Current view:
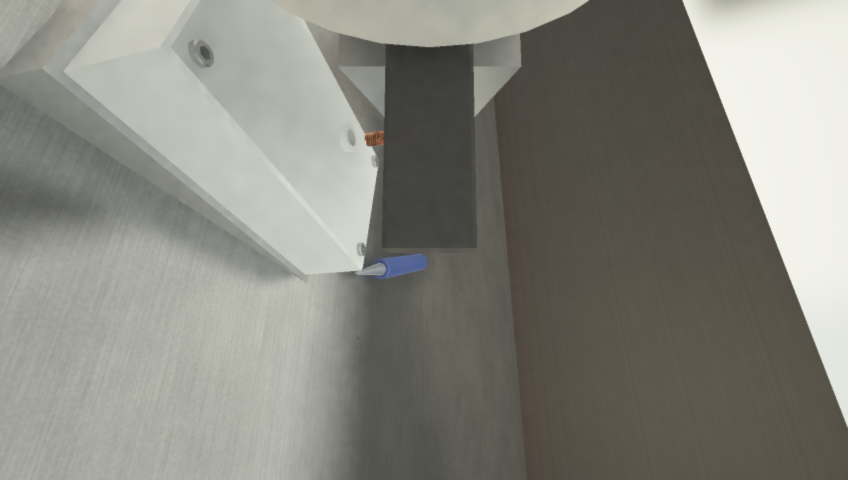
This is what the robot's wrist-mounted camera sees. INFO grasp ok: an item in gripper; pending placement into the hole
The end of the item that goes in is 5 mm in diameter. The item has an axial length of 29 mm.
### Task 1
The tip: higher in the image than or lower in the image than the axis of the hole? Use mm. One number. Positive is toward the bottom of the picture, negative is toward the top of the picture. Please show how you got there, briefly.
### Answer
Tip at [366, 140], hole at [351, 137]
Gap along the axis ≈ 2.2 mm
Pushed straight in, it lands at [361, 141]
Its miss has a component of 5.1 px toward the bottom of the picture
Scale that way ≈ 2.93 px/mm
Offset = 5.1 / 2.93 = 1.7 mm
Answer: 1.7
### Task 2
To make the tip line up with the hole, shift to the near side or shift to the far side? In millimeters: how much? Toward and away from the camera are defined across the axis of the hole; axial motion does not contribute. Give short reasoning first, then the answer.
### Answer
Tip at [366, 140], hole at [351, 137]
Gap along the axis ≈ 2.2 mm
Pushed straight in, it lands at [361, 141]
Its miss has a component of 8.9 px to the far side
Scale that way ≈ 1.08 px/mm
Offset = 8.9 / 1.08 = 8.2 mm
Answer: 8.2 mm to the near side
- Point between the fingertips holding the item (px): [429, 136]
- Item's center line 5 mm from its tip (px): [379, 138]
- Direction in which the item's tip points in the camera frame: [-0.97, 0.09, 0.24]
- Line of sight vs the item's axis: 69 deg
